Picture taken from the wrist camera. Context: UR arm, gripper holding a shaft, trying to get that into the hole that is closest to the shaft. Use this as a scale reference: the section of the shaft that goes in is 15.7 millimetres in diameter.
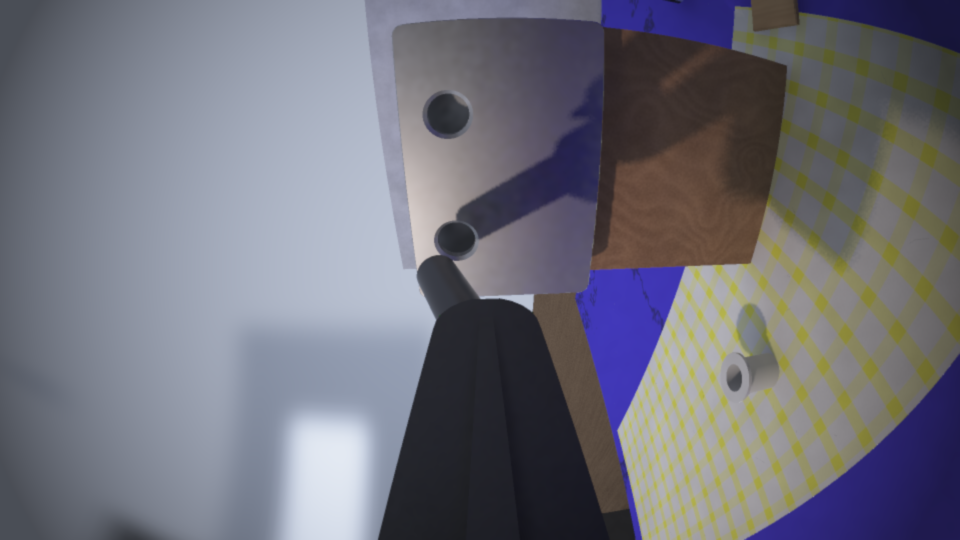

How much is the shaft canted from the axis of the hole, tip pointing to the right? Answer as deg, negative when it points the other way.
-20

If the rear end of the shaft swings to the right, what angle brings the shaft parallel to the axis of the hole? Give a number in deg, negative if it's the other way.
-20

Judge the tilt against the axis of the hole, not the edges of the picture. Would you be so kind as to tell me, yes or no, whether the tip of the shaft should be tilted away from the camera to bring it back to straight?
No

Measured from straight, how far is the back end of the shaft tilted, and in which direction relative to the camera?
7°, toward the camera

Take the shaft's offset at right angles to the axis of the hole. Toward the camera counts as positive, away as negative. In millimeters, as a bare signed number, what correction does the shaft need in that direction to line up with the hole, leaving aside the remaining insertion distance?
4

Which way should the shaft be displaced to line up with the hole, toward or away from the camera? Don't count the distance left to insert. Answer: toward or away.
toward

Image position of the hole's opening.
(456, 241)

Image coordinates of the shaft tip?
(436, 274)

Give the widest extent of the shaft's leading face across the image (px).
41

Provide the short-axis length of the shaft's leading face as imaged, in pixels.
36

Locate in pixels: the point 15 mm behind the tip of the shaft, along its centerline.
(448, 293)

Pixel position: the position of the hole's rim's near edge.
(459, 223)

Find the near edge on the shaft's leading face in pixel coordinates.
(438, 254)

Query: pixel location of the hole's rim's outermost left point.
(437, 238)

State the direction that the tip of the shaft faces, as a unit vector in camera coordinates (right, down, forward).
[-0.35, -0.42, 0.84]

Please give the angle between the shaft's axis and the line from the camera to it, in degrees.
30

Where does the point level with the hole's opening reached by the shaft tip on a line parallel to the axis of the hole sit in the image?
(441, 247)

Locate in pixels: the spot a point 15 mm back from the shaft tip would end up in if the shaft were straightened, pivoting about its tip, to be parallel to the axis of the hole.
(432, 296)
